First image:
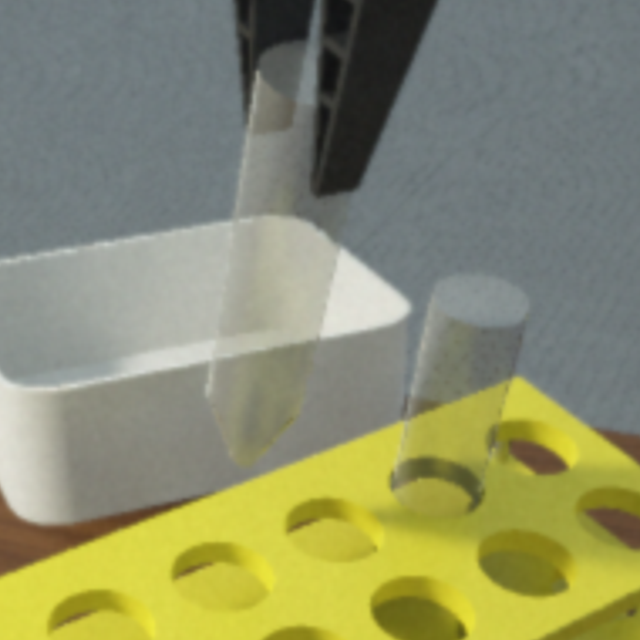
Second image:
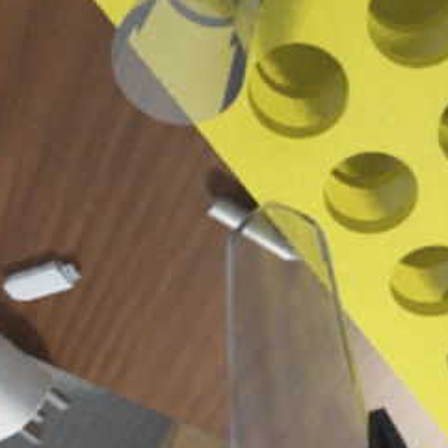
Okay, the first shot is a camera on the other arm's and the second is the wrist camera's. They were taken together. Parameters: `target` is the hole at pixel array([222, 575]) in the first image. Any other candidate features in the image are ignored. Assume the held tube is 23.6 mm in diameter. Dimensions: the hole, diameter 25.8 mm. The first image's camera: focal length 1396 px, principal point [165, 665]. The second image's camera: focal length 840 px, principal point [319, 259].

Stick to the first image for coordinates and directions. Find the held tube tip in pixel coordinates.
[243, 458]
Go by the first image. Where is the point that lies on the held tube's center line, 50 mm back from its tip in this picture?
[274, 297]
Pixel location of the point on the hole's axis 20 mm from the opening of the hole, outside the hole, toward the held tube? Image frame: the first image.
[228, 513]
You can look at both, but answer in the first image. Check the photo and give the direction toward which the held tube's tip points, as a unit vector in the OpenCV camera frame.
[-0.10, 0.60, 0.79]
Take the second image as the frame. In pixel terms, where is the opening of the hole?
[370, 194]
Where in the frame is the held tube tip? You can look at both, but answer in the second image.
[272, 209]
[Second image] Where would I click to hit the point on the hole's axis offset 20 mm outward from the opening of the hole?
[374, 233]
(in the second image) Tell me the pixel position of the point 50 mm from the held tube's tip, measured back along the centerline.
[286, 326]
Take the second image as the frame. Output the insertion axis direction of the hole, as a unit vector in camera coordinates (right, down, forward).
[0.00, -0.56, 0.83]
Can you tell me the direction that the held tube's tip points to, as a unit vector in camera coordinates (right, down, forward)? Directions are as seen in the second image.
[-0.11, -0.52, 0.85]
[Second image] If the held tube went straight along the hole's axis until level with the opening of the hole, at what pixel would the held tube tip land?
[275, 178]
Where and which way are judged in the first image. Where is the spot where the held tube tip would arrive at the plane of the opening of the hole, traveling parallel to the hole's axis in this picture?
[237, 509]
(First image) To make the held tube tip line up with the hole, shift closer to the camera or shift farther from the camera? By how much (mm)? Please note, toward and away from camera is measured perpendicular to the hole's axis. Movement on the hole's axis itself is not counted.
closer, 26.2 mm
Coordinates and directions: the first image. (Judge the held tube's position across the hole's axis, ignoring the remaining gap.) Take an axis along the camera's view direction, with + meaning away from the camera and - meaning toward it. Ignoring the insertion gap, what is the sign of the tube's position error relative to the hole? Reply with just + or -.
+
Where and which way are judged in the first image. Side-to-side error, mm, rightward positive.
2.0 mm
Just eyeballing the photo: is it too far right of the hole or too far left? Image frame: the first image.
It's too far right.
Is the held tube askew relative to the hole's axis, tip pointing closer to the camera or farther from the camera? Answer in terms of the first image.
farther
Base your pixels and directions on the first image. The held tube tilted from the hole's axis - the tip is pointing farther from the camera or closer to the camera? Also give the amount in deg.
farther, 6°
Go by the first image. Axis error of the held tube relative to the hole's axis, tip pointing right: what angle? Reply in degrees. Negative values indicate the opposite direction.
-3
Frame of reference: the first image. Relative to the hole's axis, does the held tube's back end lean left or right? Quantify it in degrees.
right, 3°
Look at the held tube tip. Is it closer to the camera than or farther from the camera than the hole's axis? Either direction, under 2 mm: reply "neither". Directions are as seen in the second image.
closer
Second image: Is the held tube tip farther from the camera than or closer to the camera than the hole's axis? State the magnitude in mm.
closer, 5.0 mm
